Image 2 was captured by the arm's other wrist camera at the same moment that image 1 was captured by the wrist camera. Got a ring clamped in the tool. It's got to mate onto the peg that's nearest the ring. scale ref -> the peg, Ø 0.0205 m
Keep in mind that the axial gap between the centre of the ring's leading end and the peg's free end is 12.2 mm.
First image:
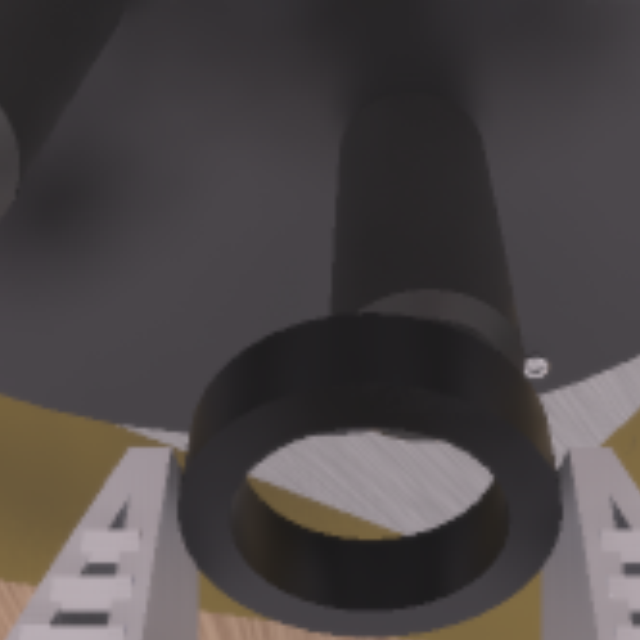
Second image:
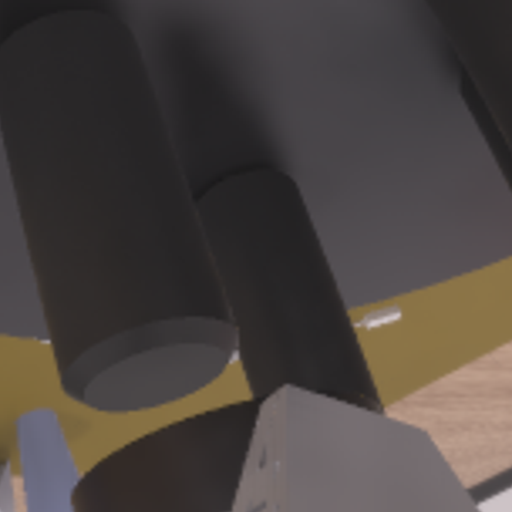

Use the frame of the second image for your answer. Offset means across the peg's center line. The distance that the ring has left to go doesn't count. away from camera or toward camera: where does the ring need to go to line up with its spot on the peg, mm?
away from camera, 3.8 mm
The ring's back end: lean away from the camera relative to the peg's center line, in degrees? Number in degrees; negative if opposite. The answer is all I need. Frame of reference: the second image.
-0.2
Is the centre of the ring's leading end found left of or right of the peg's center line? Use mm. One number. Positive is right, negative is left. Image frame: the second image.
4.7
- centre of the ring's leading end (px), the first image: (370,455)
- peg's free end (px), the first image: (427,383)
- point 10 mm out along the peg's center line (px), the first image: (431,452)
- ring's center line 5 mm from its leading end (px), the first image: (370,495)
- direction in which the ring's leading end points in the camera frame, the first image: [0.00, -0.78, 0.62]
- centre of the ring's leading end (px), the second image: (226,459)
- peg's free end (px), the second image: (156,379)
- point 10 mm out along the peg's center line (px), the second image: (180,462)
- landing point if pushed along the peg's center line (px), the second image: (193,354)
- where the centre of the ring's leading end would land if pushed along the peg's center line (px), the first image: (370,369)
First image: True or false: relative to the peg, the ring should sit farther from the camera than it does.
True
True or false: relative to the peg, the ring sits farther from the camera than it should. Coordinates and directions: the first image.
False
